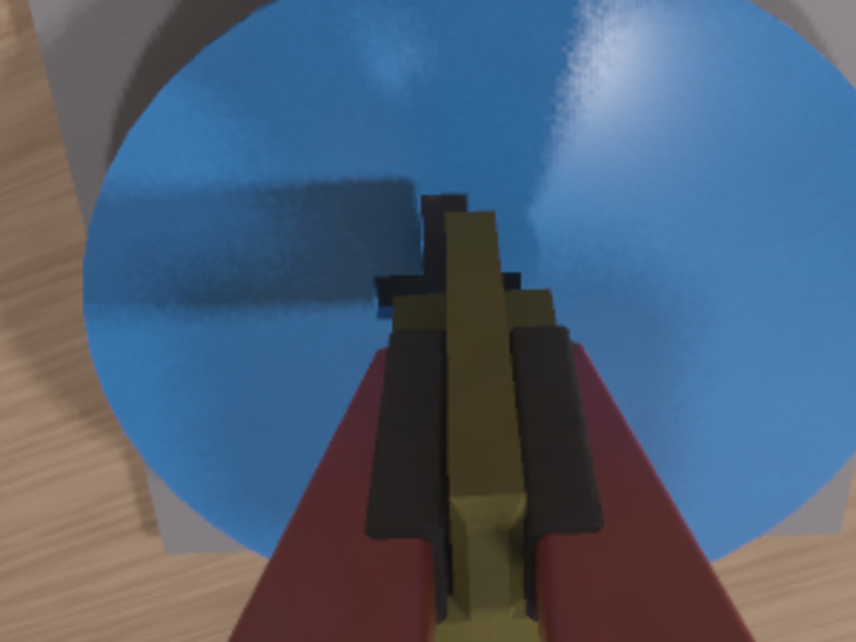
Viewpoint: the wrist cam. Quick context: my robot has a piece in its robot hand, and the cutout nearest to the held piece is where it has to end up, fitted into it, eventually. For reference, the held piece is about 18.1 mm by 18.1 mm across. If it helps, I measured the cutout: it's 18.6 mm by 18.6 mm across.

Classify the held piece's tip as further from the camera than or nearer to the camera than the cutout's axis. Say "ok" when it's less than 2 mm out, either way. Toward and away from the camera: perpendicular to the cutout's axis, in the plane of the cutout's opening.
nearer
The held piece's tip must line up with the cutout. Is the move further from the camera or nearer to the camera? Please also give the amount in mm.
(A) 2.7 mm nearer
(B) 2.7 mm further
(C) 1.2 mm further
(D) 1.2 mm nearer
B
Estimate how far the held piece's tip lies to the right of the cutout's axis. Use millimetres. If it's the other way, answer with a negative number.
+3.1
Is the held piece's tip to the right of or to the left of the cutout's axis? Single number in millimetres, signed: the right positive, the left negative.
+3.1
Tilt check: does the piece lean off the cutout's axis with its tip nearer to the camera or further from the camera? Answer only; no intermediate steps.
nearer
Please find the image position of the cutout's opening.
(446, 258)
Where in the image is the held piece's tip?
(471, 266)
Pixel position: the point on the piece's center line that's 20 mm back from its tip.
(481, 435)
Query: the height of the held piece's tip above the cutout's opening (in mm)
4.6
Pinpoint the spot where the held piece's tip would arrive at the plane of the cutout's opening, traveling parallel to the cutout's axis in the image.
(471, 240)
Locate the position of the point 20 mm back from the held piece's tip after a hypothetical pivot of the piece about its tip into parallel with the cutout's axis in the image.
(474, 425)
